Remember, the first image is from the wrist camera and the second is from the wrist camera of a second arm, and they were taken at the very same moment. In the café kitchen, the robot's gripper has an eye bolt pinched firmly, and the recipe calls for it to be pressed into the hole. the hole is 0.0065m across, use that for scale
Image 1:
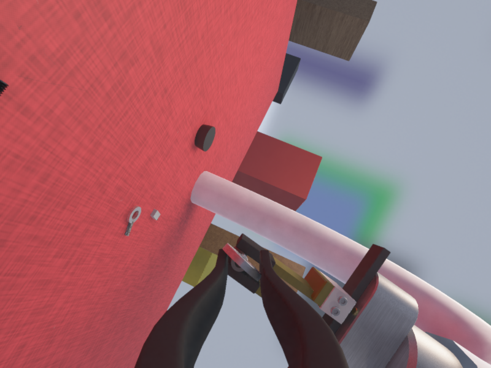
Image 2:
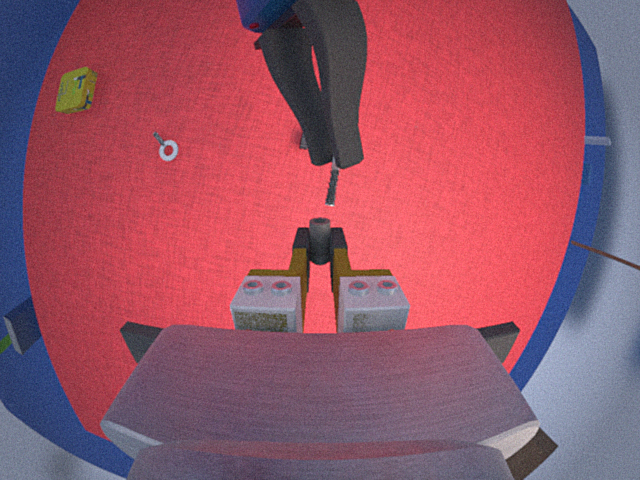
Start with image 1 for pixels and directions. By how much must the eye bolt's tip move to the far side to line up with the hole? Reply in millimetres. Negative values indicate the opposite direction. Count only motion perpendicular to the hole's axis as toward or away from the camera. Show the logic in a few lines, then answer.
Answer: Image 1: tip at (242, 258), hole at (239, 263)
Image 2: tip at (329, 205), hole at (319, 220)
Let g be the gap along the axis, d the offset away from image 1's camera, and s the offset to the right in image 1
s ≈ 2.1 mm
In image 1 it looks -2.2 mm out along the axis: 0.31 g + 0.95 d - 0.02 s = -2.2
In image 2 it looks 8.0 mm out along the axis: 0.93 g - 0.24 d - 0.26 s = 8.0
Solving: g = 7.9 mm, d = -4.9 mm
Answer: 4.9

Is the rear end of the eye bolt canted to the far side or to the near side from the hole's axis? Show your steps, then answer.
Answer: If it were straight, the eye bolt would be seen about 17° from end-on
It's seen about 2° from end-on
Its rear end leans 17 - 2 = 15° to the near side, so its tip points to the far side
Answer: near side

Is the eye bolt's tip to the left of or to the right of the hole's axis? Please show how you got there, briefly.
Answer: Tip at (242, 258), hole at (239, 263)
Gap along the axis ≈ 7.9 mm
Pushed straight in, it lands at (241, 255)
Its miss has a component of 3.2 px right
Scale that way ≈ 1.55 px/mm
Offset = 3.2 / 1.55 = 2.1 mm
Answer: right

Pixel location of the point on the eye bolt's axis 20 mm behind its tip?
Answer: (242, 260)

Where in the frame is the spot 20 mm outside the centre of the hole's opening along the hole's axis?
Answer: (241, 274)

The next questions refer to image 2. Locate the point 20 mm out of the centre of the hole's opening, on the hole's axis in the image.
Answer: (319, 183)

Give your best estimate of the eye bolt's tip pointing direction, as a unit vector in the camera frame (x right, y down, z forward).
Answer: [-0.17, 0.95, 0.25]

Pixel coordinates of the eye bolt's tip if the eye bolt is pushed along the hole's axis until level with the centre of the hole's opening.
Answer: (329, 219)
